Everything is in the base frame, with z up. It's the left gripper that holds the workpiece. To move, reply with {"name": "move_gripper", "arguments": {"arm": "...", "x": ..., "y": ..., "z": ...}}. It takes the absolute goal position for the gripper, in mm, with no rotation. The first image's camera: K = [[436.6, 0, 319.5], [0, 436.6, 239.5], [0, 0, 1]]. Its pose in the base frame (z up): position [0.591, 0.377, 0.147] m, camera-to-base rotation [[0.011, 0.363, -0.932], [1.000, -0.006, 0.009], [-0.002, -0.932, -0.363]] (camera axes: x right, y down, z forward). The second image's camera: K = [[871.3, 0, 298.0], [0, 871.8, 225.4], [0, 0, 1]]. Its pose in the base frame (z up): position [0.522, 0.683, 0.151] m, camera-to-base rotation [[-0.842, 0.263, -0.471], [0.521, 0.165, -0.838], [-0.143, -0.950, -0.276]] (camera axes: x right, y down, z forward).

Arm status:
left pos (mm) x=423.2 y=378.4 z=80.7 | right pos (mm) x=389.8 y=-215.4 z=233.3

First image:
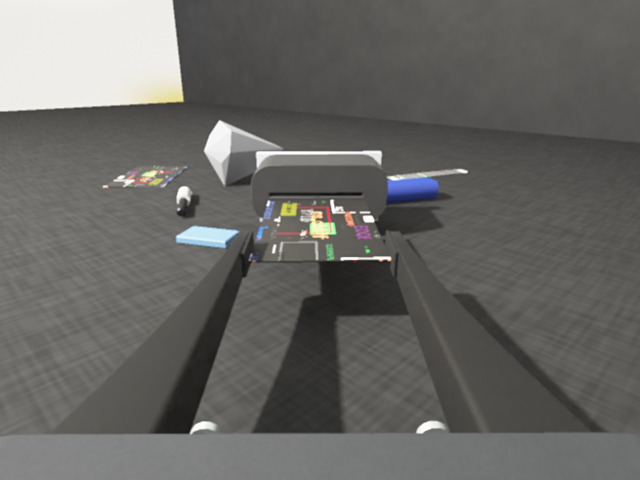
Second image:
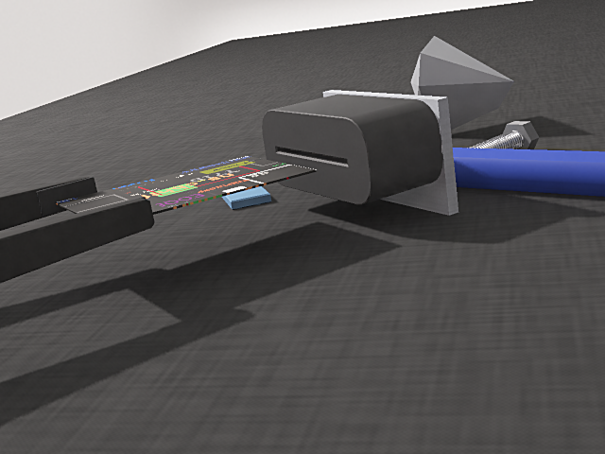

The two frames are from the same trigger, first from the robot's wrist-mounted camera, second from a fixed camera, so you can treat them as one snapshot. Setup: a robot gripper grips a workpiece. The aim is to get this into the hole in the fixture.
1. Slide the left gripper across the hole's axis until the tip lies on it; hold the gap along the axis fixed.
{"name": "move_gripper", "arguments": {"arm": "left", "x": 423.2, "y": 378.1, "z": 80.6}}

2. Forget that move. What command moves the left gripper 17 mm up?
{"name": "move_gripper", "arguments": {"arm": "left", "x": 423.2, "y": 378.4, "z": 97.7}}
